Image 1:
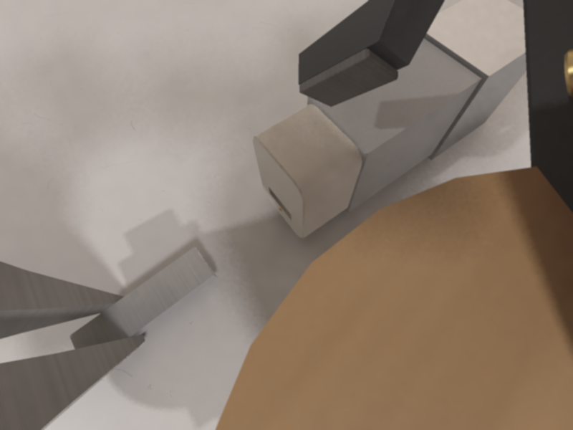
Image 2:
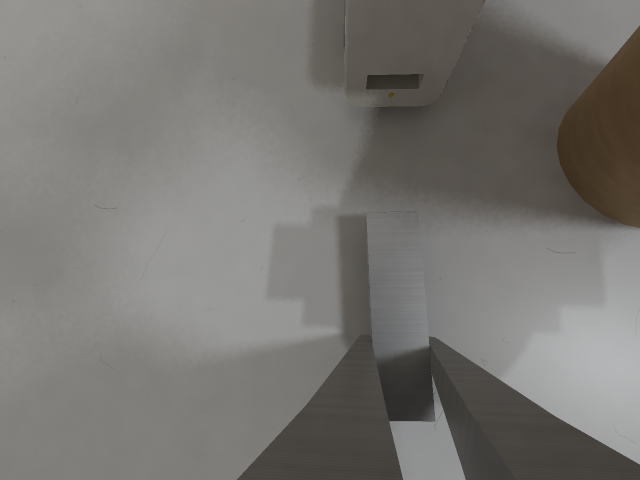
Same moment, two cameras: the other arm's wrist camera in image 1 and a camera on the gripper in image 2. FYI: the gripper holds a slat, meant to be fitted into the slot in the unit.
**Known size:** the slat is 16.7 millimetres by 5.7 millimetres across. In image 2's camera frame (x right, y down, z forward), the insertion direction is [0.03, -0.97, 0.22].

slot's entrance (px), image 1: (279, 203)
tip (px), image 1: (206, 261)
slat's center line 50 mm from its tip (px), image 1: (107, 333)
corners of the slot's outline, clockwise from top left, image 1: (268, 186), (291, 214), (291, 220), (269, 193)
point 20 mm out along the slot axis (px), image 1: (243, 227)
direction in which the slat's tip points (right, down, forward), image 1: [0.79, -0.58, 0.21]
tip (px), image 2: (390, 213)
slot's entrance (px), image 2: (393, 82)
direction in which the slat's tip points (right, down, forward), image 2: [-0.02, -0.98, 0.20]
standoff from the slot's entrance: 42.1 mm
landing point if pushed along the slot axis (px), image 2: (388, 102)
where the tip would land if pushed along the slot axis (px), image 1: (280, 212)

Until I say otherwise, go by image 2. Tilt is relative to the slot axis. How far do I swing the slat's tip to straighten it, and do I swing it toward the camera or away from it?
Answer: 1.7°, away from the camera

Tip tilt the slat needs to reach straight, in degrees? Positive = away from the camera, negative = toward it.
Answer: +1.7°

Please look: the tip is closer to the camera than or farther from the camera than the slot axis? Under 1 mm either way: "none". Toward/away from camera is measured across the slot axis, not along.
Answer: farther

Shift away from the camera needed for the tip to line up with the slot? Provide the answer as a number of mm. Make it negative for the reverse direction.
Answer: -10.2

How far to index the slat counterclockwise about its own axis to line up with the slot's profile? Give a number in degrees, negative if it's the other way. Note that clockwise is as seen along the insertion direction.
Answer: 0.0

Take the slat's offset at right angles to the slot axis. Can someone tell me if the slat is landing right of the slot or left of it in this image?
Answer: It's landing left of it.

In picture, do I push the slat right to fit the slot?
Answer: Yes

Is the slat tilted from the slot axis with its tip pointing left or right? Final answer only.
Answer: left

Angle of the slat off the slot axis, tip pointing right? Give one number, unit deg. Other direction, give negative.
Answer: -2.2

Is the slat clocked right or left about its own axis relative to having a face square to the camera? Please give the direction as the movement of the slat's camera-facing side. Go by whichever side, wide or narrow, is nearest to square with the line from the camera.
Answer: right

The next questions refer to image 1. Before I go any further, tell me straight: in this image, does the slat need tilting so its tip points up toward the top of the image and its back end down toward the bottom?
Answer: No

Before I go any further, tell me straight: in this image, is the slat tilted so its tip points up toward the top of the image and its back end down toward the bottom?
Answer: Yes
